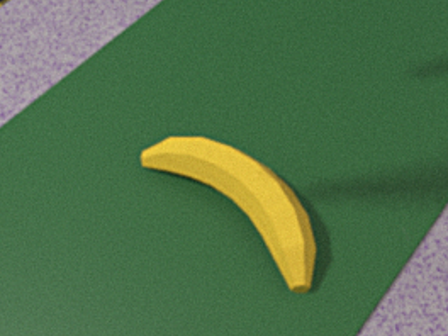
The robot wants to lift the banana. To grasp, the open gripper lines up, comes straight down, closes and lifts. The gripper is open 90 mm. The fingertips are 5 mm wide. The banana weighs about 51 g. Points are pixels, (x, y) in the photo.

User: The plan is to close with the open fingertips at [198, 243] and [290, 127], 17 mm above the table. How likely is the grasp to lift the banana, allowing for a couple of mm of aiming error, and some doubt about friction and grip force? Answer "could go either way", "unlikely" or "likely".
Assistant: could go either way
